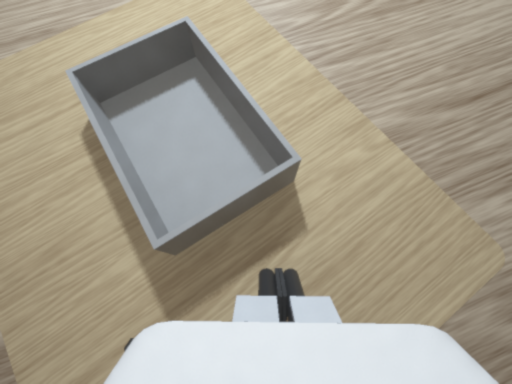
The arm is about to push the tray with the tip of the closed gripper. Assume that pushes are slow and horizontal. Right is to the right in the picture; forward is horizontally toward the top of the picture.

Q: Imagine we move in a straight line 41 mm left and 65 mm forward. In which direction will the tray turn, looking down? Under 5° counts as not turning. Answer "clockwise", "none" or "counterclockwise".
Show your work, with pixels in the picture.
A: The push goes from [278, 279] to [219, 187].
In the picture, it goes mostly up.
The center of mass is at [184, 131].
The push's line passes through the center of mass.
Pushing up, through the center of mass, slides it with almost no turn.
Answer: none

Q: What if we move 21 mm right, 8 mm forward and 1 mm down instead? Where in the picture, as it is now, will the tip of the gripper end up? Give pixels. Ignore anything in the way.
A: [310, 266]

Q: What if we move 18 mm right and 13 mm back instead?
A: [306, 300]
